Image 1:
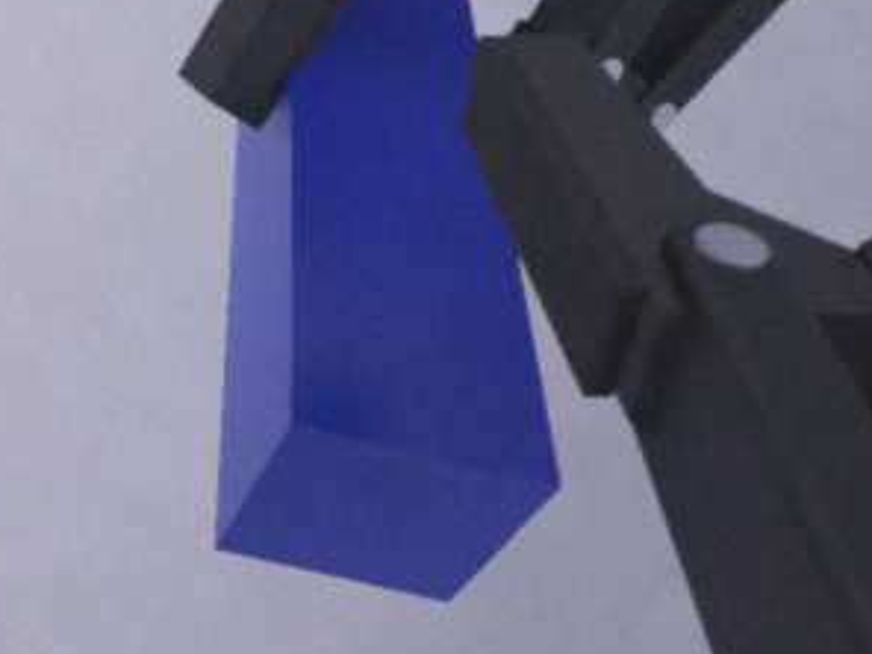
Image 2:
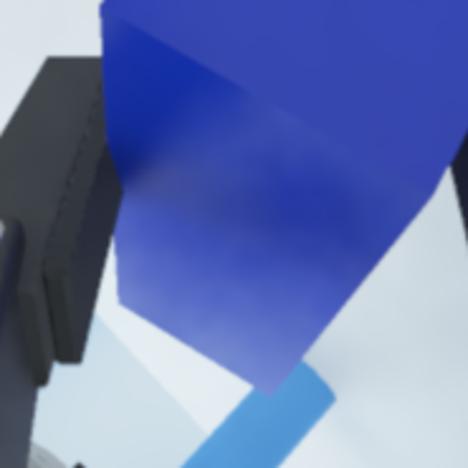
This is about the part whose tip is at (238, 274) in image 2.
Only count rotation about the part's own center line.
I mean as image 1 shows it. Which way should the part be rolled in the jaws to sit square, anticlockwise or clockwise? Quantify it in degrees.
29° clockwise
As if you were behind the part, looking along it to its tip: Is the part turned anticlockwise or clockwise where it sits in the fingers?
clockwise
